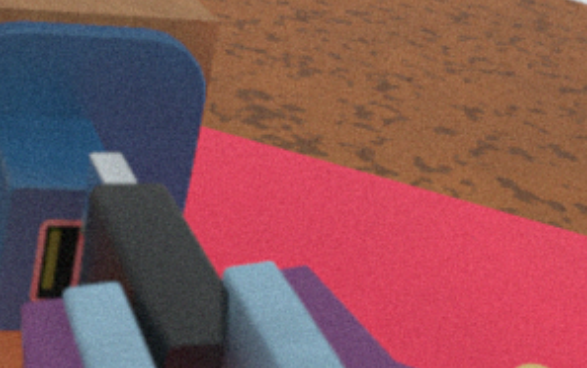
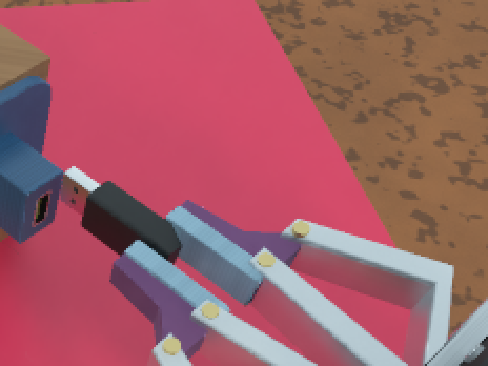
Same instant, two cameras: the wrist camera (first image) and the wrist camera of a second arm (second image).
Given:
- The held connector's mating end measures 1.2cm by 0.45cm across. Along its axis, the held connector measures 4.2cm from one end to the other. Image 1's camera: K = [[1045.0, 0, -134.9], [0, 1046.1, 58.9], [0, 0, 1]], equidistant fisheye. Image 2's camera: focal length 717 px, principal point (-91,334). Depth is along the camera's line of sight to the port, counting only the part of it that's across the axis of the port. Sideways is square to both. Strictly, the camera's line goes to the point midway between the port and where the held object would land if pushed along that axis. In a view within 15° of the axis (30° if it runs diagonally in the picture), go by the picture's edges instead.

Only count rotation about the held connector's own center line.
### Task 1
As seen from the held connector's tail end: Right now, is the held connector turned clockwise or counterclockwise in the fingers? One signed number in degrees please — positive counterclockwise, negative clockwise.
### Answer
-7

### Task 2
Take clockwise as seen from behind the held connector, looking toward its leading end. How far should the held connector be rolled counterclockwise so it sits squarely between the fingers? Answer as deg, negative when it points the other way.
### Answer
+7

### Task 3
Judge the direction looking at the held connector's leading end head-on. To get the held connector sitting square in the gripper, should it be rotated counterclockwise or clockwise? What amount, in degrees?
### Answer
clockwise, 7°

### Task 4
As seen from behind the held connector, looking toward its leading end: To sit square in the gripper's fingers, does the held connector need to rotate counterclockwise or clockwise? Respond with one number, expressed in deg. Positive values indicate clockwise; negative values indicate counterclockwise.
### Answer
-7

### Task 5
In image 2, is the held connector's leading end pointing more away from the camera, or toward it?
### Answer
away
